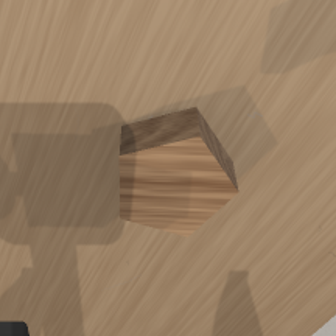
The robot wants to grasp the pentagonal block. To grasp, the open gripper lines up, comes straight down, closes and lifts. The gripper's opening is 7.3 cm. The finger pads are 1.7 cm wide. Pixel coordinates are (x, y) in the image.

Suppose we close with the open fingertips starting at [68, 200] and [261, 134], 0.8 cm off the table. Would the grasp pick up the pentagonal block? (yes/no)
yes
